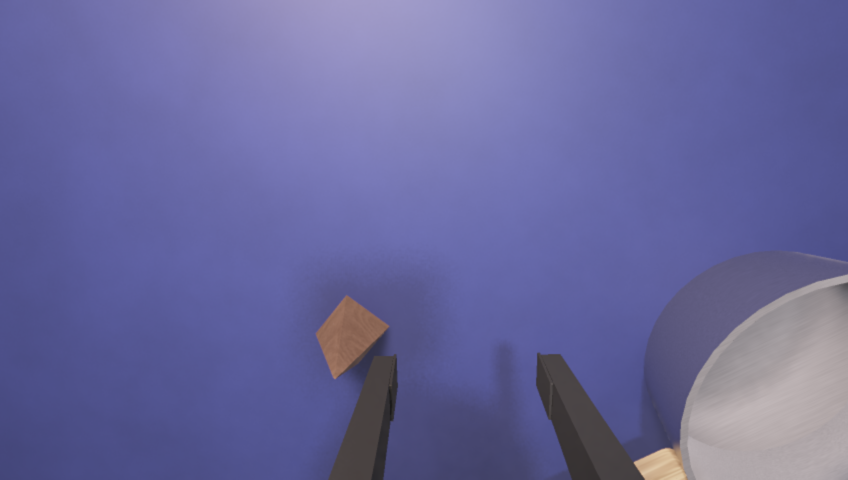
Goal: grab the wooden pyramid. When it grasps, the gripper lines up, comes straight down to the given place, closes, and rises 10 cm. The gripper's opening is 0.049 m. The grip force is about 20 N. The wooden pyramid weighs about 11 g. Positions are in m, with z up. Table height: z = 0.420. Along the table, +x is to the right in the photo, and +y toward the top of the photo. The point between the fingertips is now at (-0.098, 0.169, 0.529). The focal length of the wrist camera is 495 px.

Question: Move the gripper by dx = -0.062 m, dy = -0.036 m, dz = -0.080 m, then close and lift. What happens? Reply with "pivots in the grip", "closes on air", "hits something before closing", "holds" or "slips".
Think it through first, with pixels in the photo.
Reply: Open fingertips: (293, 351) and (385, 350)
Their height above the table: 0.029 m
Way in: clear.
The fingers overlap it by 0.025 m from their tips.
Width at the pads: 0.020 m
Once gripped, the pads press on it about 20° from head-on.
Weight: about 11 g
Center of mass: (348, 340), 0.001 m horizontally from the middle of where it's gripped
The pads can hold that.
Answer: holds
